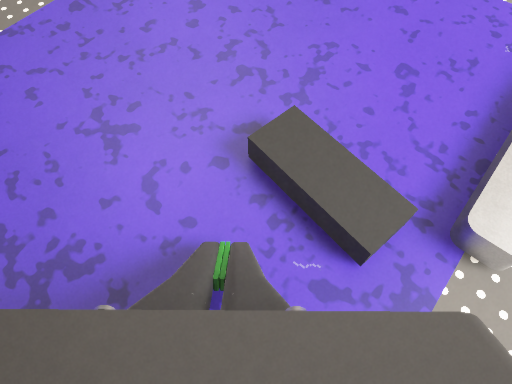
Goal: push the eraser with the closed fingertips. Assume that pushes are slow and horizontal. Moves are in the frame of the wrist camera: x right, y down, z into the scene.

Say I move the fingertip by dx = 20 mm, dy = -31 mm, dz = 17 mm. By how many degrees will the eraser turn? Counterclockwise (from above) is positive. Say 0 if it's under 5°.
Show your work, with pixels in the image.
The push goes from [225, 246] to [285, 154].
In the image, it goes mostly up.
The center of mass is at [325, 180].
The push's line passes left of the center of mass.
Pushing up, left of the center of mass, turns it clockwise.
Answer: -25

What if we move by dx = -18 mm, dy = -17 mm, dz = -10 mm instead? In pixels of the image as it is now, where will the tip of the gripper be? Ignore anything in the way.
[162, 195]

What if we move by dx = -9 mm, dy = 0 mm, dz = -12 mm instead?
[192, 253]
